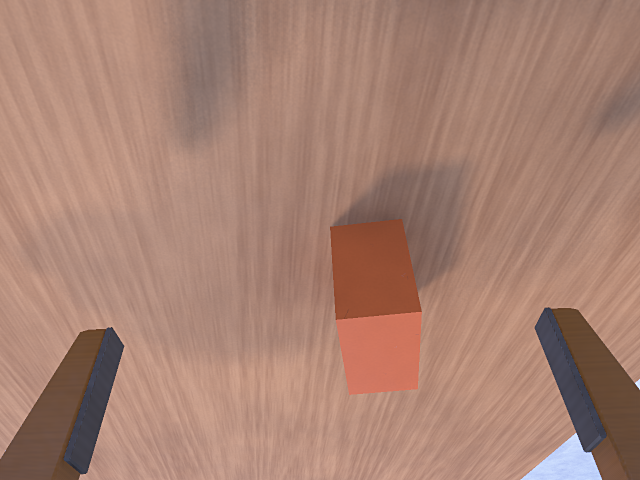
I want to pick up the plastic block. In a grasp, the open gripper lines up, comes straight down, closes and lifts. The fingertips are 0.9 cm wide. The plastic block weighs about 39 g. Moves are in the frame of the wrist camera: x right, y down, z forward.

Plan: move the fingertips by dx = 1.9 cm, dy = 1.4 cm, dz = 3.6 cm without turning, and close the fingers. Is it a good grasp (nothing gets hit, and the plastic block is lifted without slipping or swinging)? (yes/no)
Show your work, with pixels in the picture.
Open fingertips: (221, 355) and (546, 341)
Their height above the table: 3.1 cm
Way in: clear.
The fingers overlap it by 0.6 cm from their tips.
Width at the pads: 2.4 cm
Once gripped, the pads press on it about 5° from head-on.
Weight: about 39 g
Center of mass: (374, 309), 0.5 cm horizontally from the middle of where it's gripped
The pads can hold that.
Answer: yes
